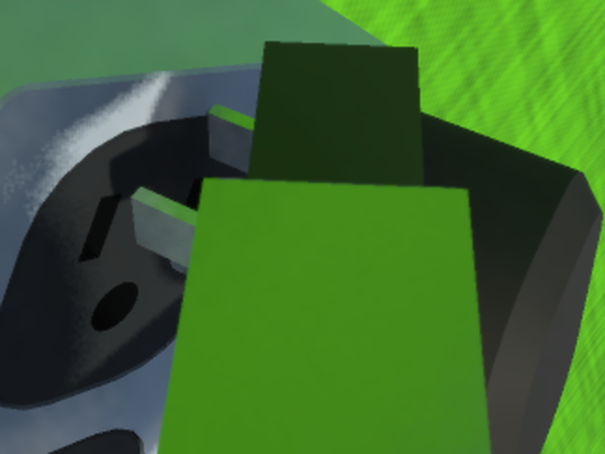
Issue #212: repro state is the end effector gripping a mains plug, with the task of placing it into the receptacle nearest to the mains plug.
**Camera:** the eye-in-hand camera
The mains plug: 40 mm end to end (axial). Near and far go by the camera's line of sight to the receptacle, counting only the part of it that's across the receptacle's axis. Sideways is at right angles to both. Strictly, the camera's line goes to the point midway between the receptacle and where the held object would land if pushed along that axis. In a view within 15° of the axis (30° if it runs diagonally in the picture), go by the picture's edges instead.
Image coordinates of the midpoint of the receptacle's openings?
(132, 259)

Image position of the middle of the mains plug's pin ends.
(177, 205)

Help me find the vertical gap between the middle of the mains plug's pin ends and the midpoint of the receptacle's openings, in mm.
3 mm

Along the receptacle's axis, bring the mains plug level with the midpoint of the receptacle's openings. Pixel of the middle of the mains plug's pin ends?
(158, 188)

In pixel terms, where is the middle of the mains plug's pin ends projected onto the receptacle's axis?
(150, 277)

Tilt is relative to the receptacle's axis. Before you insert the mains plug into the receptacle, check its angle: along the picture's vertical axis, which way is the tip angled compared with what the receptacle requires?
Down

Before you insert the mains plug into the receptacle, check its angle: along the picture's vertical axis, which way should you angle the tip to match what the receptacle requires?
Up

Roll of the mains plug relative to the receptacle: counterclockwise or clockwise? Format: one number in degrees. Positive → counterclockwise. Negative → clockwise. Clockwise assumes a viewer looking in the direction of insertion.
27

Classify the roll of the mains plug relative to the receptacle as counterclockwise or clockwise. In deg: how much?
Counterclockwise, 27 deg

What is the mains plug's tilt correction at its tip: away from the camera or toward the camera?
The tip needs 7° away from the camera.

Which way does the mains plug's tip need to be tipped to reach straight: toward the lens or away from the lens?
Away from the lens, by 7°.
